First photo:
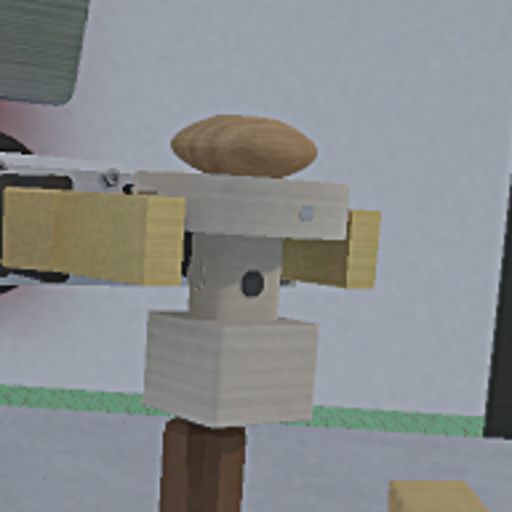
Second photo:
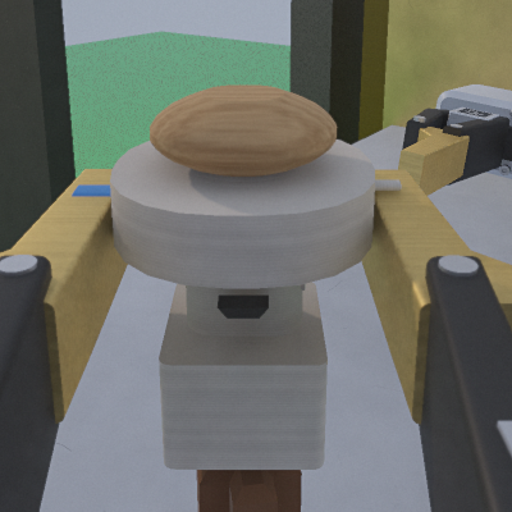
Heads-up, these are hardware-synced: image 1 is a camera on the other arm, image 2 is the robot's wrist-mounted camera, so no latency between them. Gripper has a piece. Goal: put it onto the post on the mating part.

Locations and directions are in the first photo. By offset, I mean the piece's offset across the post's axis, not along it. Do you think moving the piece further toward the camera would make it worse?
Yes

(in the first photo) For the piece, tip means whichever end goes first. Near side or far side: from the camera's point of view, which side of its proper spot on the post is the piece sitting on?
Near side

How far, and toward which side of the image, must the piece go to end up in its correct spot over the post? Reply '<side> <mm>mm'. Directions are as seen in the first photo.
left 4mm
